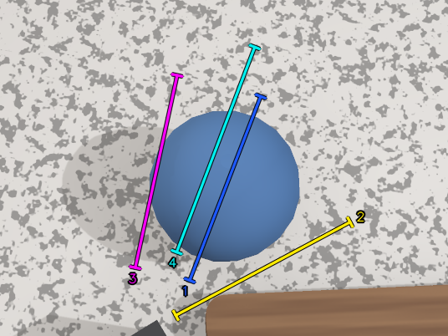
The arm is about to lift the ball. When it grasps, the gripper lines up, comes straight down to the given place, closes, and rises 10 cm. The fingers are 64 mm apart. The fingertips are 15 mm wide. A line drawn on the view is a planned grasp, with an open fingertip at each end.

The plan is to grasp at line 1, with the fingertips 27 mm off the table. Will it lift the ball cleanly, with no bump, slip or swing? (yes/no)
yes
